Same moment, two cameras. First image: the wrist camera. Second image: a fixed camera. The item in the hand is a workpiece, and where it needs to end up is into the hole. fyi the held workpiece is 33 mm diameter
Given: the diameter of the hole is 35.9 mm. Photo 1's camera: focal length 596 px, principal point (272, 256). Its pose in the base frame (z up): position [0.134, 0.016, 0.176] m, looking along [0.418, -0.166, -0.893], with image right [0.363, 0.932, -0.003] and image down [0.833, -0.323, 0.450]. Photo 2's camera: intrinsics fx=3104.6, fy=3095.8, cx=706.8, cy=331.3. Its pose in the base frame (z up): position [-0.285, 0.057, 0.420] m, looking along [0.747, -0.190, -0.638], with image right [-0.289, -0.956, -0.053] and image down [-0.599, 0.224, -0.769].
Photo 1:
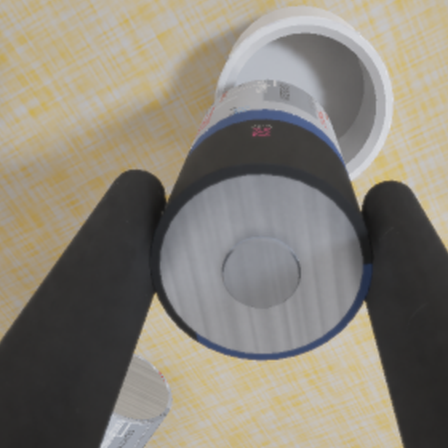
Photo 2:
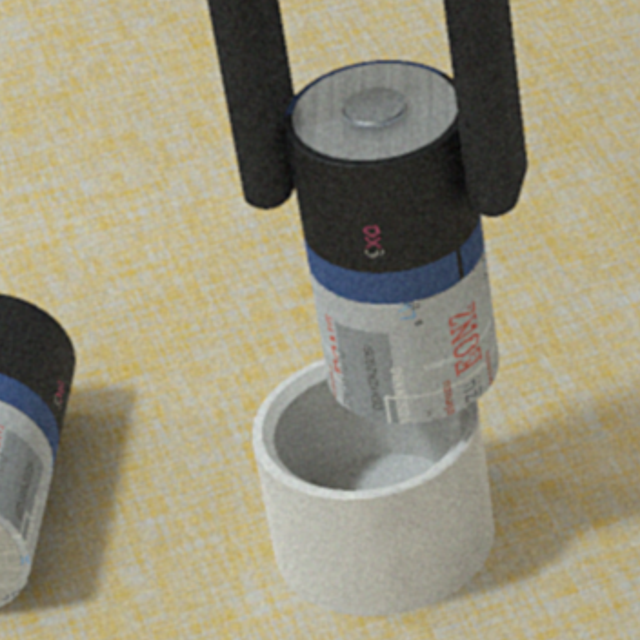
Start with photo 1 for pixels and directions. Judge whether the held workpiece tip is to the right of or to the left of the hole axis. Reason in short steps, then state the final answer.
Leading end at (266, 150), hole at (303, 112)
Gap along the axis ≈ 6.9 mm
Pushed straight in, it lands at (266, 142)
Its miss has a component of 36.7 px to the left
Scale that way ≈ 4.07 px/mm
Offset = 36.7 / 4.07 = 9.0 mm
Answer: left
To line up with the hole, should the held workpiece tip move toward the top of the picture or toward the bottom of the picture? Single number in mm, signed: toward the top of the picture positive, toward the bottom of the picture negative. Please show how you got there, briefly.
Leading end at (266, 150), hole at (303, 112)
Gap along the axis ≈ 6.9 mm
Pushed straight in, it lands at (266, 142)
Its miss has a component of 30.0 px toward the bottom of the picture
Scale that way ≈ 4.03 px/mm
Offset = 30.0 / 4.03 = 7.4 mm
Answer: 7.4
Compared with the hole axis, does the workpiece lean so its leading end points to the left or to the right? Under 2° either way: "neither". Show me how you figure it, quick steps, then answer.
Leading end at (266, 150)
50 mm back along its center line: (262, 239)
If it were straight, that would be at (262, 239)
The difference has a component of 0.0 px to the right
At about 6.12 px/mm, that's 0.0 / 6.12 = 0.0 mm
Its back end leans asin(0.0 / 50) = 0° that way
Answer: neither
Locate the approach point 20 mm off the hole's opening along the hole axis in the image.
(307, 134)
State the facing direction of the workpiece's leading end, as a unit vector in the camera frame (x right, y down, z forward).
[0.00, -0.45, 0.89]
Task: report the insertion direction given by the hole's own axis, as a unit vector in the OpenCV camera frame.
[0.00, -0.45, 0.89]
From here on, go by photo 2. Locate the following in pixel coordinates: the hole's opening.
(365, 420)
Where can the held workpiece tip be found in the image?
(413, 368)
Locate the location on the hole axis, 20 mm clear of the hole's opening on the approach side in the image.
(352, 340)
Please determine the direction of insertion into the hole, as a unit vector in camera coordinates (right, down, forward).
[0.05, 0.77, 0.64]
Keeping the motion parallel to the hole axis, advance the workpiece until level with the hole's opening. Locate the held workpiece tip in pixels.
(417, 395)
